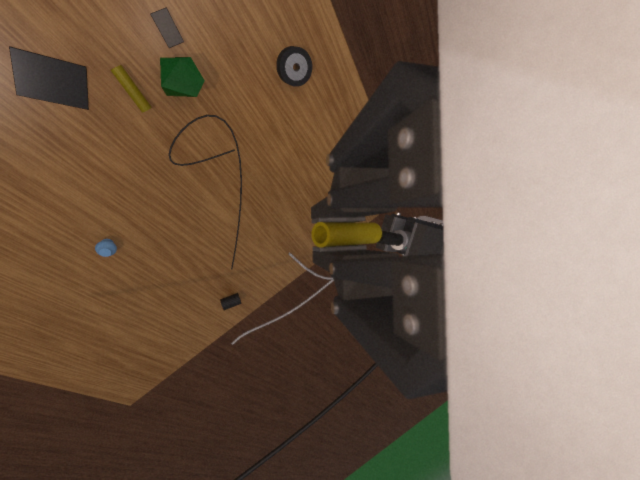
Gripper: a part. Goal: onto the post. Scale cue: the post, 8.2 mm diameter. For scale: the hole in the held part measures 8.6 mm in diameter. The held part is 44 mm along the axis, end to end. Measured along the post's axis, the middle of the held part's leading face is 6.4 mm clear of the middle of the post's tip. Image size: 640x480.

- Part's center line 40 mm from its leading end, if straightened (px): (327, 225)
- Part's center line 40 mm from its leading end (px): (326, 234)
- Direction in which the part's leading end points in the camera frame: [0.69, -0.04, 0.72]
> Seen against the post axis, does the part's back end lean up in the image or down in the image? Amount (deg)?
Down, 6°
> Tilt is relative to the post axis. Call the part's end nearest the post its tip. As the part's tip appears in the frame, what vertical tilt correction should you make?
Tip tilted down
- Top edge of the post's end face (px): (379, 231)
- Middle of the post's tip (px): (378, 236)
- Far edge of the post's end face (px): (374, 236)
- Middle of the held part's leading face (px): (373, 232)
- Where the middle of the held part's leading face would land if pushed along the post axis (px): (379, 233)
